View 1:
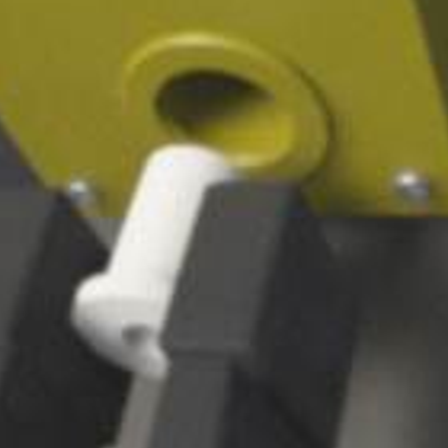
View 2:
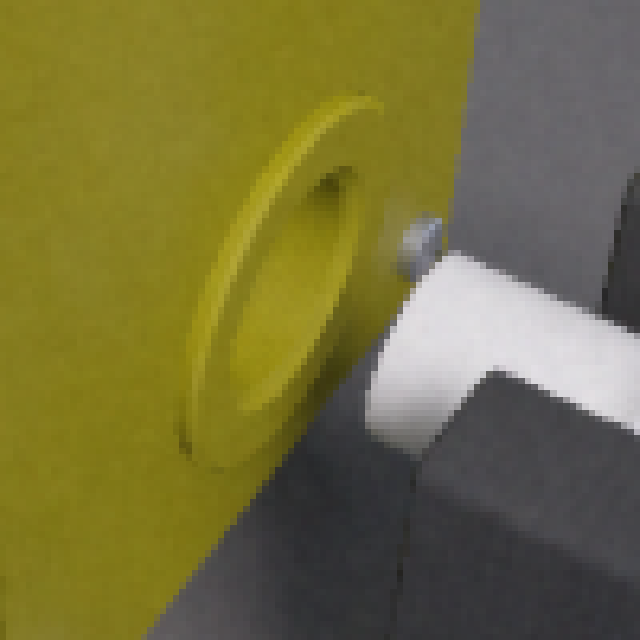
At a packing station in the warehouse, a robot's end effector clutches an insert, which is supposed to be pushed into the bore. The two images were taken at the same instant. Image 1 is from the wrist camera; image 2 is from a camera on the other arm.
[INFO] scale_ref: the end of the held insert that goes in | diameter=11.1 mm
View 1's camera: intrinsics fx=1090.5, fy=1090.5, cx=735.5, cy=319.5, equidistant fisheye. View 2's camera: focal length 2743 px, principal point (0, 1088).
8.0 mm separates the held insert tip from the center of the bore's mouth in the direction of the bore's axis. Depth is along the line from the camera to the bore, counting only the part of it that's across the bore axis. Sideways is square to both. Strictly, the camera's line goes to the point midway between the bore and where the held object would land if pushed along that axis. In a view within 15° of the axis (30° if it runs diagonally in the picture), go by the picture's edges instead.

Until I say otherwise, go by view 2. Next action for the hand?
It's lined up and straight, so guide it straight in.
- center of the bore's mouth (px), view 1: (223, 120)
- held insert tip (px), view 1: (200, 183)
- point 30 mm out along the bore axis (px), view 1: (137, 391)
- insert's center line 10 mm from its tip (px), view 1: (171, 272)
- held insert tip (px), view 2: (416, 346)
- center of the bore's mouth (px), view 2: (297, 292)
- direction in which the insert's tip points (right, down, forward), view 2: [-0.82, -0.49, 0.29]
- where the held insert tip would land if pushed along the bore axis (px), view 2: (297, 291)
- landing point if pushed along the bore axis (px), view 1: (223, 120)
